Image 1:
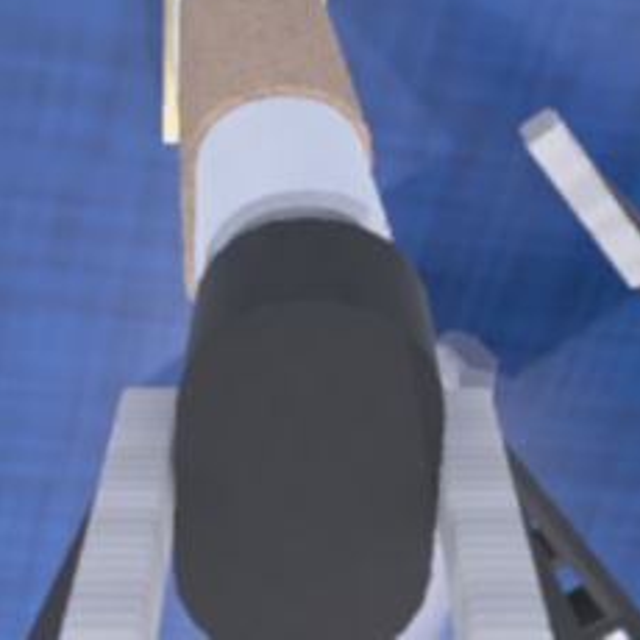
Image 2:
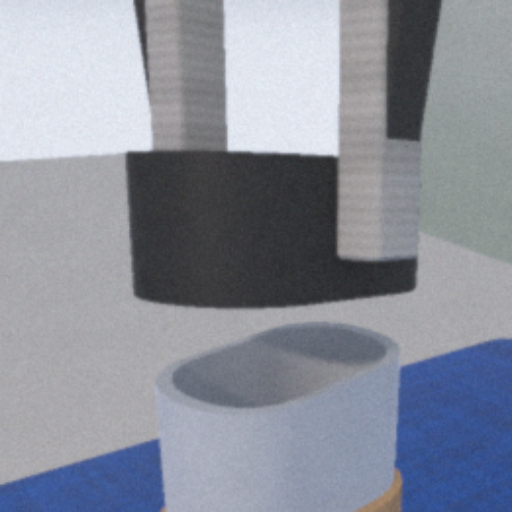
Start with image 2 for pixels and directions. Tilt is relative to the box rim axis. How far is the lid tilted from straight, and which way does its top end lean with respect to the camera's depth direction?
11.1 degrees, top end away from the camera
